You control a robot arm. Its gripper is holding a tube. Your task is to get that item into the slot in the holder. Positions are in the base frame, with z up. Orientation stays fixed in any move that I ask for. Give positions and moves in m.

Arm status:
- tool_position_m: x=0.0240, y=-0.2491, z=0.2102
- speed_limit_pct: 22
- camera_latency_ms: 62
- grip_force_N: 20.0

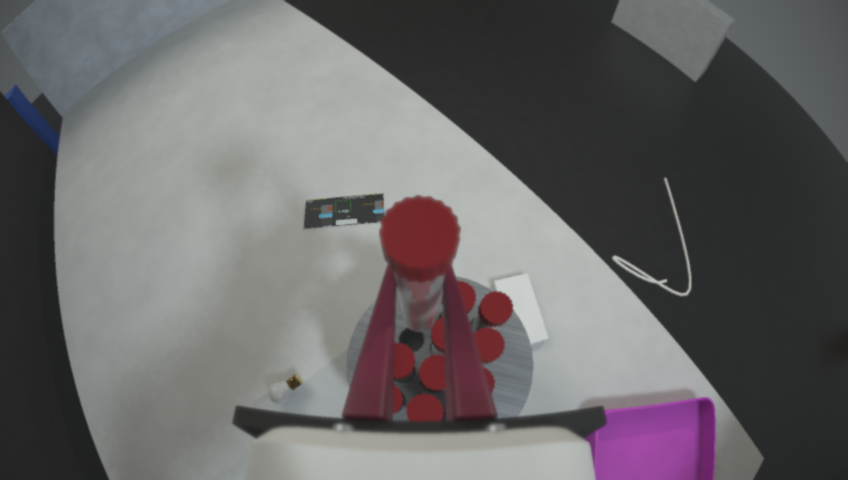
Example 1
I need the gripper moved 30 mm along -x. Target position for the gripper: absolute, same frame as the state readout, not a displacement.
x=-0.0060, y=-0.2491, z=0.2102
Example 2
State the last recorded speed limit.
22%
